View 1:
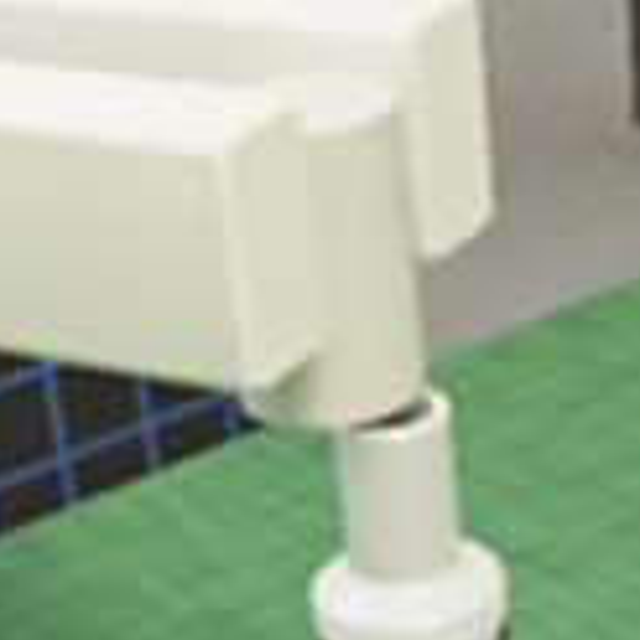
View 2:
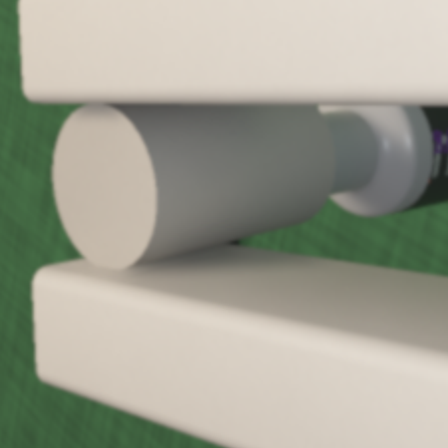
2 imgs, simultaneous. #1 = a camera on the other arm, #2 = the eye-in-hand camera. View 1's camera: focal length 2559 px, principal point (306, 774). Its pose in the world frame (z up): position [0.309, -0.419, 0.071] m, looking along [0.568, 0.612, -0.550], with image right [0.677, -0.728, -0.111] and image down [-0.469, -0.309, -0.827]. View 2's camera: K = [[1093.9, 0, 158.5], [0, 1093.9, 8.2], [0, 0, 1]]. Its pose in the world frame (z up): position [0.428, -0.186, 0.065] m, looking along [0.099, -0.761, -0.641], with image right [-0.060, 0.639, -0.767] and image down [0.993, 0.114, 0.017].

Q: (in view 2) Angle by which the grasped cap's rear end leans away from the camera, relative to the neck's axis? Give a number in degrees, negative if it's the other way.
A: -1
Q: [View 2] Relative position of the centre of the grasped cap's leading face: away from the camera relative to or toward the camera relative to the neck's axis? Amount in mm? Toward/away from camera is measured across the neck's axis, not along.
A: toward, 4.9 mm
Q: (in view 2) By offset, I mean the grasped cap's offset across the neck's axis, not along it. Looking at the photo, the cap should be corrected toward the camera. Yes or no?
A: No
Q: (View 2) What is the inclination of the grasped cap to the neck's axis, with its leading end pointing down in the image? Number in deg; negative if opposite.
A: -1
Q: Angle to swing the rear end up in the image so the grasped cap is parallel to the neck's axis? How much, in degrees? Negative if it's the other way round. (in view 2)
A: 1
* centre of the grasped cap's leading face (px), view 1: (333, 391)
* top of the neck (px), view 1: (389, 410)
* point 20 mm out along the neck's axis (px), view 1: (367, 198)
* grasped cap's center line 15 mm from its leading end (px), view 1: (313, 231)
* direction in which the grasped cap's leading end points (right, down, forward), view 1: [0.12, 0.84, 0.52]
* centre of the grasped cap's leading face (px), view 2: (280, 153)
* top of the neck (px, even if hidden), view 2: (263, 163)
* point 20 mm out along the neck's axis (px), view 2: (132, 183)
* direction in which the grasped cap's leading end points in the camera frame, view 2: [0.75, -0.04, 0.66]
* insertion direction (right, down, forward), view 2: [0.77, -0.02, 0.64]
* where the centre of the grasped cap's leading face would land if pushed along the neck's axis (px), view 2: (292, 151)
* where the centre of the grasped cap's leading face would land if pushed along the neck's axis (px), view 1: (335, 410)
